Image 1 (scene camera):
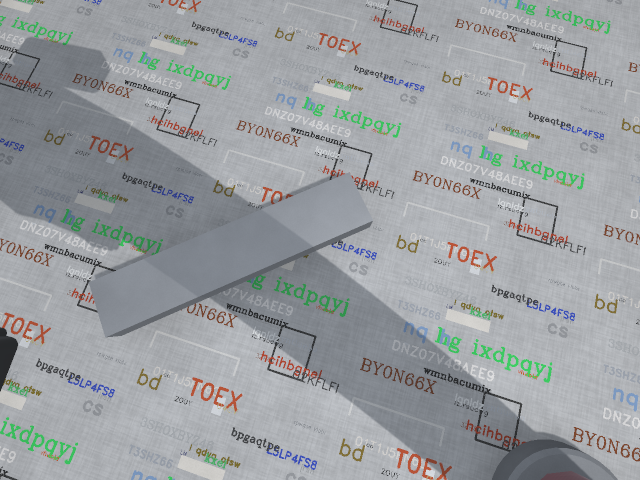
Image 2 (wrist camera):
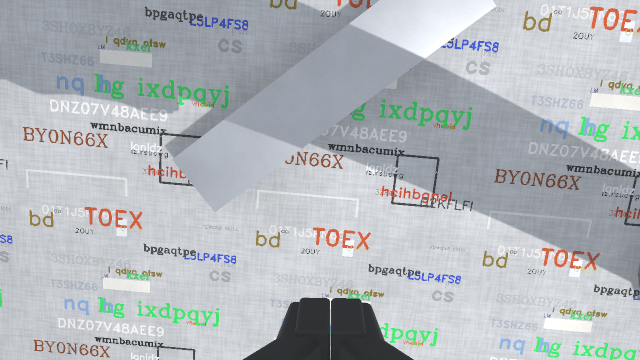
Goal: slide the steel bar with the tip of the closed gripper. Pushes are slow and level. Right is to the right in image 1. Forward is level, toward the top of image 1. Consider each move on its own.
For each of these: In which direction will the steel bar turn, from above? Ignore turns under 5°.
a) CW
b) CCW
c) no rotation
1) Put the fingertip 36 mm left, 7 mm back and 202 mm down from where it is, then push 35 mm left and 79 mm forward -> a
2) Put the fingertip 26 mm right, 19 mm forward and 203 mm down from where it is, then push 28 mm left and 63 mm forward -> a
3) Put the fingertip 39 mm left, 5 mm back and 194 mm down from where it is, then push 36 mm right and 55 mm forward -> a
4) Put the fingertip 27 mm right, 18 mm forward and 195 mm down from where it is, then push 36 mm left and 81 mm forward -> a
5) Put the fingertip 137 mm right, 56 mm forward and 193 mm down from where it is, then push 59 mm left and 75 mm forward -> b
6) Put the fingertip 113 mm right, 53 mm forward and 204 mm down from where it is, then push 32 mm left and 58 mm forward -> b
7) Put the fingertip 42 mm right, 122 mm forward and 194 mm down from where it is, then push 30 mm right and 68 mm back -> a
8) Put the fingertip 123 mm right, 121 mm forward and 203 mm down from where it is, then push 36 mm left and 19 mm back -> c
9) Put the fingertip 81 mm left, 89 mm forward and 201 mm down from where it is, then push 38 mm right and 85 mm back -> b
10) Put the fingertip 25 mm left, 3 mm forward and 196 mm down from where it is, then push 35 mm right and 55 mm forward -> a
